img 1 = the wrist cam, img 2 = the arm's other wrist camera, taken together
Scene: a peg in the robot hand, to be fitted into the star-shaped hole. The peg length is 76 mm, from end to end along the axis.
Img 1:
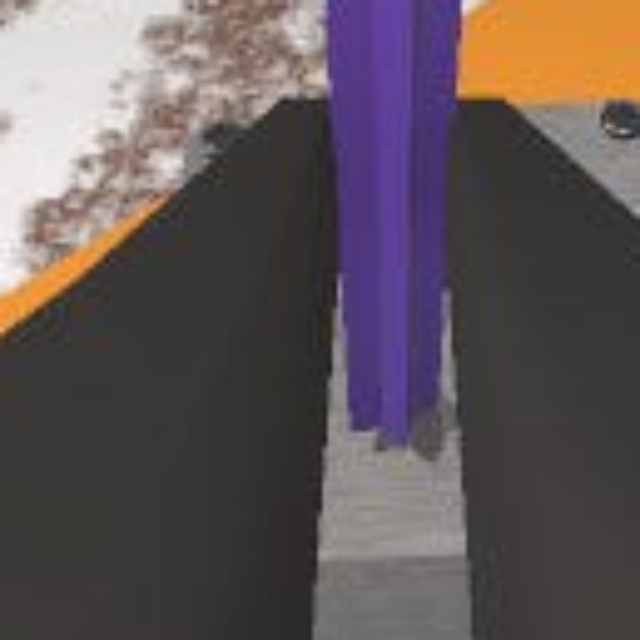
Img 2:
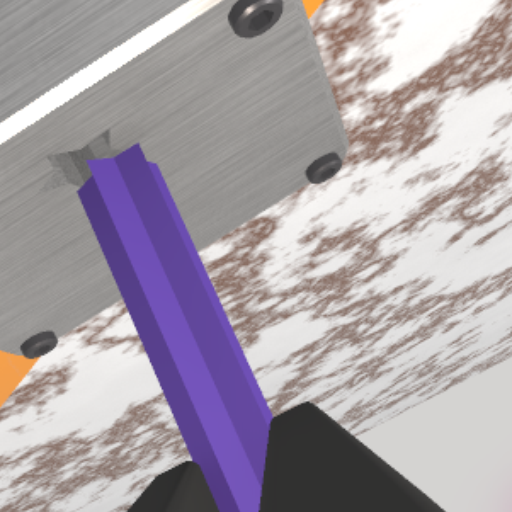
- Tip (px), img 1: (389, 404)
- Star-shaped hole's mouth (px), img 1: (418, 417)
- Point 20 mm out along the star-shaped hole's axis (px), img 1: (406, 313)
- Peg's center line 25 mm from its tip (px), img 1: (389, 283)
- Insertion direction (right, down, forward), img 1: [0.05, 0.72, 0.69]
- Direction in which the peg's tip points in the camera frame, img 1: [-0.02, 0.67, 0.74]
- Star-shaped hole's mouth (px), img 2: (83, 164)
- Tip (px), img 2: (115, 170)
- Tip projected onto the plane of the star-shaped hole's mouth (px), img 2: (105, 151)
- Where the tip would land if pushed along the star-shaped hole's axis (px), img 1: (391, 417)
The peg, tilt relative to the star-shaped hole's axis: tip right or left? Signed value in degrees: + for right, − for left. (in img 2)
5
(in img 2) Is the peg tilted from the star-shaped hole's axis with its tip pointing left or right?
Right
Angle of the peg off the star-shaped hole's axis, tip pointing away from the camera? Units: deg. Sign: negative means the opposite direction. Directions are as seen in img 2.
4
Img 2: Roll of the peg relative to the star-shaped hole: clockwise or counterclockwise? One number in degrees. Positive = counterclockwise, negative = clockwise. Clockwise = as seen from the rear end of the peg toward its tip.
0
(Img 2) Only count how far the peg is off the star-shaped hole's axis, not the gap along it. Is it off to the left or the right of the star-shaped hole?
right
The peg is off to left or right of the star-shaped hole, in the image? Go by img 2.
Right
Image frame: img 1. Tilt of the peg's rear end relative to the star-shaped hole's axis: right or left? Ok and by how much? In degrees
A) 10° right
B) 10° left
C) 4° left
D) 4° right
D
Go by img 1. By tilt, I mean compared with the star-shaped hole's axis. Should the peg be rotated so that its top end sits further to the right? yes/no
no
